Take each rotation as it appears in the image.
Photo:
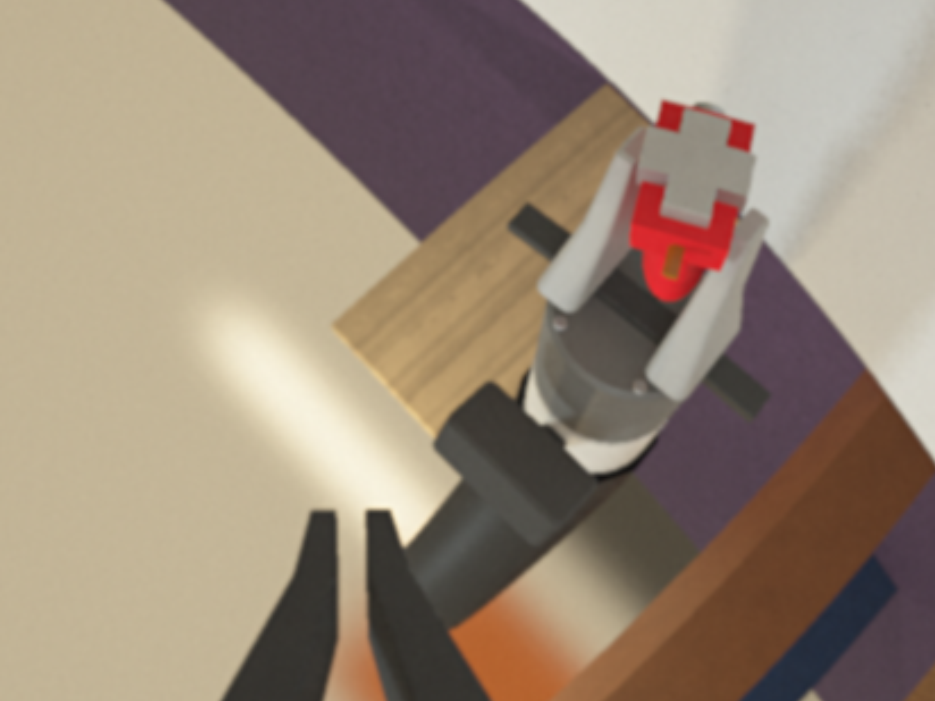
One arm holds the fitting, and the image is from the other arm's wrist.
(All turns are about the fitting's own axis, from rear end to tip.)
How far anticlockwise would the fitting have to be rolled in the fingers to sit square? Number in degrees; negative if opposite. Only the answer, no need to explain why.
-22.6
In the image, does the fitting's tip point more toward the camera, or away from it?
toward
